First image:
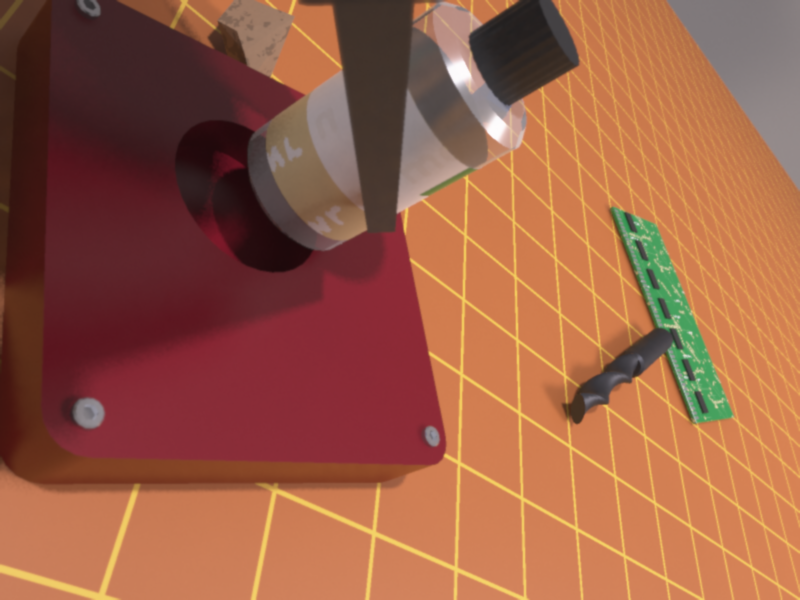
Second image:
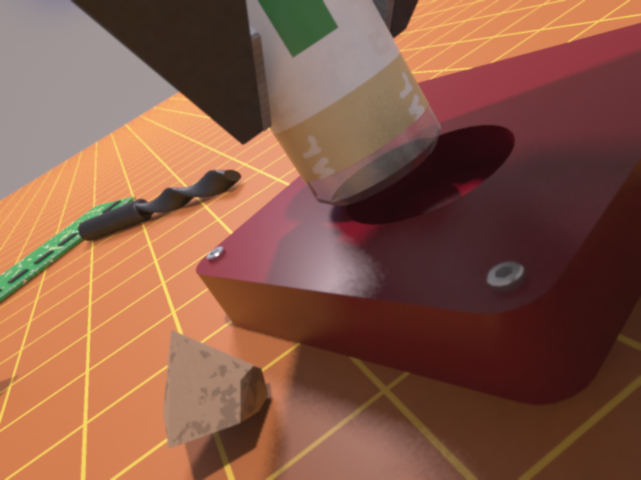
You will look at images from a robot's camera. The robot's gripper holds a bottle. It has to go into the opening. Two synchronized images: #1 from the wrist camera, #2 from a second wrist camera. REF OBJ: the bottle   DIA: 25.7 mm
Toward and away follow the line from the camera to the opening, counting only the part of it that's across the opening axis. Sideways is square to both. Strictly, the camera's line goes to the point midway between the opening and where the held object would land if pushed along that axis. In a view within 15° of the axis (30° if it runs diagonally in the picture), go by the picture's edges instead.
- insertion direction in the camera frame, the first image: [-0.72, 0.39, 0.58]
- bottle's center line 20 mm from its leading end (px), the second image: (323,74)
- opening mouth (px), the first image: (252,194)
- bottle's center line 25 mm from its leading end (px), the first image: (395,128)

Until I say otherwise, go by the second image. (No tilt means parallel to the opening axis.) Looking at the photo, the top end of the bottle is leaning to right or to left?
left

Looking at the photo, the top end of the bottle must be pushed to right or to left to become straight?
right

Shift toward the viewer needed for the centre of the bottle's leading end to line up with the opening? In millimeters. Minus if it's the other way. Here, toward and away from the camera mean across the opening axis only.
4.4

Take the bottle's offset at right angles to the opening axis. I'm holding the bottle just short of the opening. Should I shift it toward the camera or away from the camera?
I should shift it toward the camera.

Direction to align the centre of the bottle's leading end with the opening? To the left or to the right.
right

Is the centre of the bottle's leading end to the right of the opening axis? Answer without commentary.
no
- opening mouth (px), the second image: (425,171)
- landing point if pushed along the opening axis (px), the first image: (285,197)

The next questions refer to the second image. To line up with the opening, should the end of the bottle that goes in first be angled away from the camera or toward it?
away

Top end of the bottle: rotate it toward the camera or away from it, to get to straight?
Toward
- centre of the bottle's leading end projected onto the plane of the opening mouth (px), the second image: (387,181)
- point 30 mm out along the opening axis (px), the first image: (365,104)
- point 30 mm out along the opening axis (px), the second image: (348,8)
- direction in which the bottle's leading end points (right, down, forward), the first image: [-0.78, 0.36, 0.50]
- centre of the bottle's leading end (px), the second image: (382,170)
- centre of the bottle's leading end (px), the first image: (292,192)
